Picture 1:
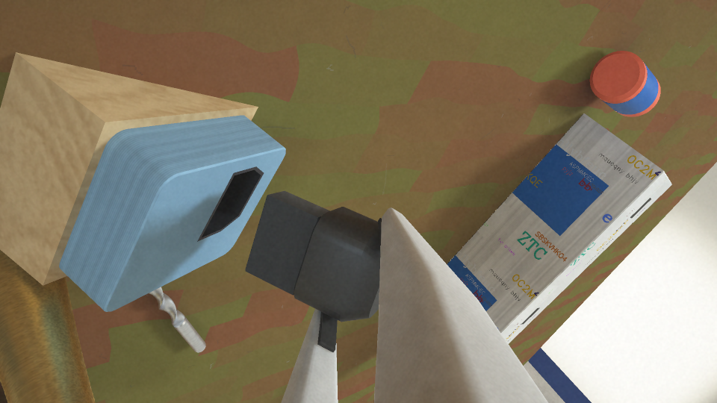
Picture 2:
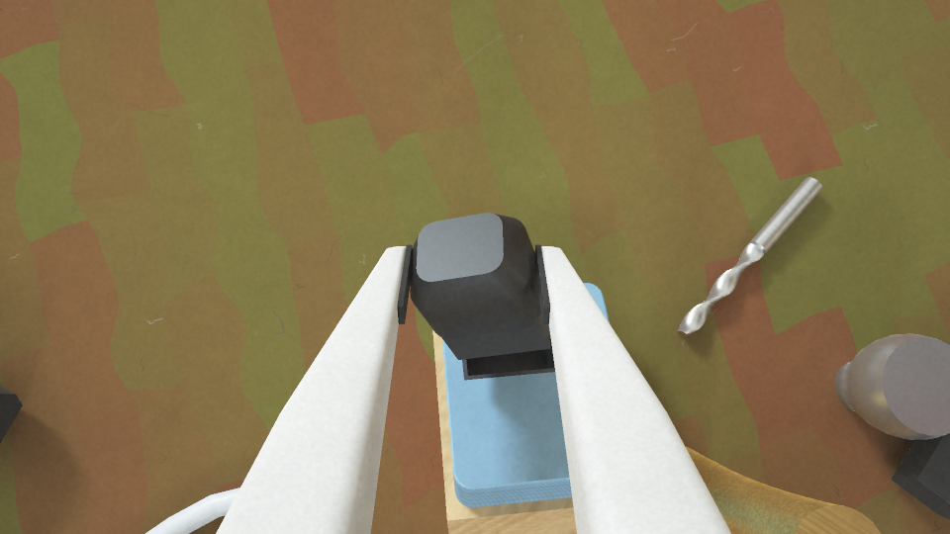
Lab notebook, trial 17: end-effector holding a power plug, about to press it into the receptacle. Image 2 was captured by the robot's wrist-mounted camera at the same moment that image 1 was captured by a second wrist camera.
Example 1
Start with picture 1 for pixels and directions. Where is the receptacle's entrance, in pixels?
(234, 201)

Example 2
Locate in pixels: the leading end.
(270, 228)

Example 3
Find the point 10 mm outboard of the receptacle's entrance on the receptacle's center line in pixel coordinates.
(260, 223)

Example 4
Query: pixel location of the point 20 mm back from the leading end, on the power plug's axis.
(334, 258)

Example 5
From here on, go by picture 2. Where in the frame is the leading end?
(503, 325)

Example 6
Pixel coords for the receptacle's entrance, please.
(508, 344)

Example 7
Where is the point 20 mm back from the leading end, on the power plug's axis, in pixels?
(480, 284)

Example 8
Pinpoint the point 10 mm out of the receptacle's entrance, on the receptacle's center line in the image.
(510, 325)

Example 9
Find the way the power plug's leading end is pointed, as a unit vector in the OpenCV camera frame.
[0.28, 0.50, 0.82]

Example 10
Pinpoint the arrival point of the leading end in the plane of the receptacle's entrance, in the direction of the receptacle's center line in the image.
(501, 351)

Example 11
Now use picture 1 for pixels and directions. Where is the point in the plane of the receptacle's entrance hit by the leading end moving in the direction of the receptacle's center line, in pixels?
(233, 197)

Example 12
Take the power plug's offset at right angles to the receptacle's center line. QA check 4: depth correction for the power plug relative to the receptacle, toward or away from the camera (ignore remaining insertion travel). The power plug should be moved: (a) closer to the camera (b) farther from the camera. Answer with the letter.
b

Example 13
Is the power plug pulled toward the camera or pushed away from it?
pulled

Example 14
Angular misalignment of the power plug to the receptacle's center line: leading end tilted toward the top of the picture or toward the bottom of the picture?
down

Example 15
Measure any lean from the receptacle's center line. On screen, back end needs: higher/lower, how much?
Lower, 14°

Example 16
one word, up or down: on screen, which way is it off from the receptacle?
up

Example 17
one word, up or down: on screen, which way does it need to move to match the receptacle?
down

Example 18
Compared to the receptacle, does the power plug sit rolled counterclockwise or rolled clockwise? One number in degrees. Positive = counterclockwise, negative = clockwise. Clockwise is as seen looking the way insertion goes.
-6

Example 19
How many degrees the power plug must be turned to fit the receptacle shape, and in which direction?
6° counterclockwise

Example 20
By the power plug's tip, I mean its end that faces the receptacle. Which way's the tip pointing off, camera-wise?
Away from the camera.

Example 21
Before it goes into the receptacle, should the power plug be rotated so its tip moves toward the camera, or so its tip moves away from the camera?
It should be rotated so its tip moves toward the camera.
